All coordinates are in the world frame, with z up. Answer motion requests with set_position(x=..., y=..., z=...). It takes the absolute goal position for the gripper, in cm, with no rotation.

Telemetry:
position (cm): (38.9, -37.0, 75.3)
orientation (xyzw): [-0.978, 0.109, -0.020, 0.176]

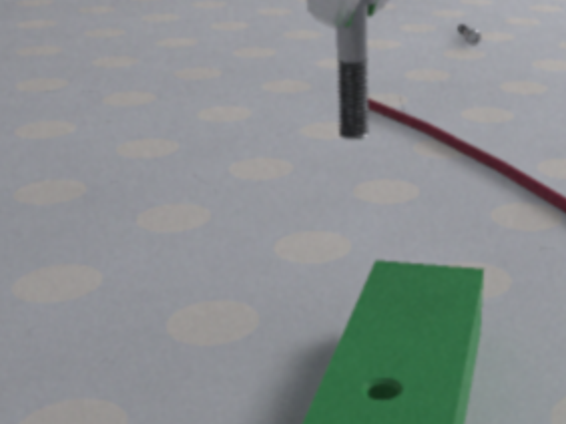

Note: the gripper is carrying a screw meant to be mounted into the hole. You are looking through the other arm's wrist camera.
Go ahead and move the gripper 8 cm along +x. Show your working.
Now at (38.9, -37.0, 75.3)
Move by (8.0, 0.0, 0.0)
x: 38.9 + 8.0 = 46.9
y: -37.0 + 0.0 = -37.0
z: 75.3 + 0.0 = 75.3
=> set_position(x=46.9, y=-37.0, z=75.3)
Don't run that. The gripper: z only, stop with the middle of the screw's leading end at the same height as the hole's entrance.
set_position(x=38.9, y=-37.0, z=70.9)
